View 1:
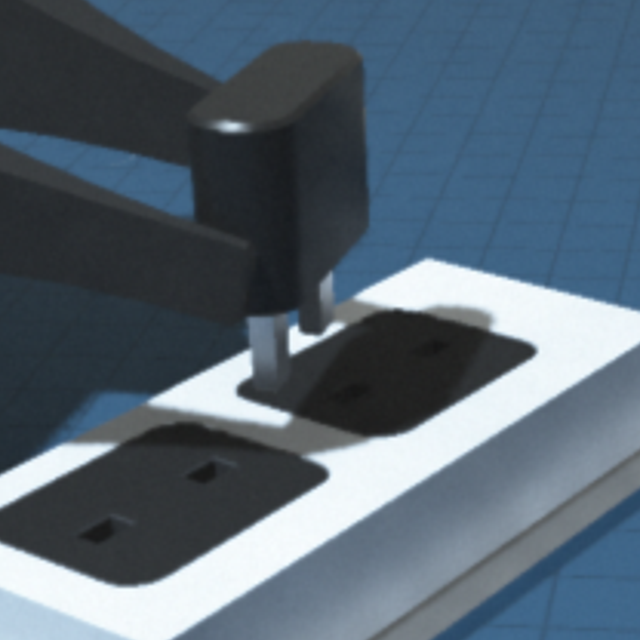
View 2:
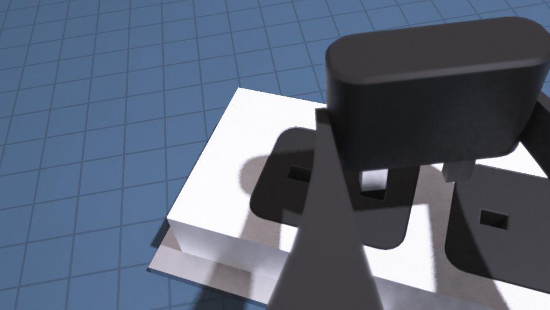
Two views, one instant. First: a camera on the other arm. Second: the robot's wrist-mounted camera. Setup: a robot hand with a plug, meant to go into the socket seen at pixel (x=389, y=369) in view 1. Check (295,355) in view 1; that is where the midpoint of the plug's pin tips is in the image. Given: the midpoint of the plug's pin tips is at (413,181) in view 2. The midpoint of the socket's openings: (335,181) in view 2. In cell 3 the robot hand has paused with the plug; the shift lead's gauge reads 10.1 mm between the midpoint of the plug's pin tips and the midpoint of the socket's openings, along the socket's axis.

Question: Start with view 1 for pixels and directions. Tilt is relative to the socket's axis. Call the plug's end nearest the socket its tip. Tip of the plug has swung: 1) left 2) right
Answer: 1

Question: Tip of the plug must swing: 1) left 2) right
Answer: 2

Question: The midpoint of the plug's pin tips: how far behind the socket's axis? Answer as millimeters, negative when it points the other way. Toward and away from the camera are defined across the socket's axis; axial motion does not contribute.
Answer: -15.0

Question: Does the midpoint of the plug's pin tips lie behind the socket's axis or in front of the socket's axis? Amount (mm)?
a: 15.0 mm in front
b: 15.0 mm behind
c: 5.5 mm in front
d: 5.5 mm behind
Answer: a

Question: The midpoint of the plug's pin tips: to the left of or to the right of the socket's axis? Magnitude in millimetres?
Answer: left, 15.1 mm

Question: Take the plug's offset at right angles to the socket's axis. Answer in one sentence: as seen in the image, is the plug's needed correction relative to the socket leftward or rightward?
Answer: Its needed correction is rightward.

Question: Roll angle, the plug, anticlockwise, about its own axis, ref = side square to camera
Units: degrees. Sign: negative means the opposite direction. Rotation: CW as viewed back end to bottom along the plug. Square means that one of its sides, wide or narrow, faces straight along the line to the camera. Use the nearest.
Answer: -20

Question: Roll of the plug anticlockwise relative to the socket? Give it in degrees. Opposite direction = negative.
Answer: +23

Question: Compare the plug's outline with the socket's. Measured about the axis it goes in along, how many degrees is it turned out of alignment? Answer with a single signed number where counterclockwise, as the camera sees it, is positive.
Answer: +23 degrees
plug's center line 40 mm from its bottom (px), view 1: (280,106)
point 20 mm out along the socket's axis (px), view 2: (337,137)
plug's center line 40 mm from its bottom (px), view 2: (435,61)
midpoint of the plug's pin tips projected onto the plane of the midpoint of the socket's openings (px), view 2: (408,202)
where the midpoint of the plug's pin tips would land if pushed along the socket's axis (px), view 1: (301,413)
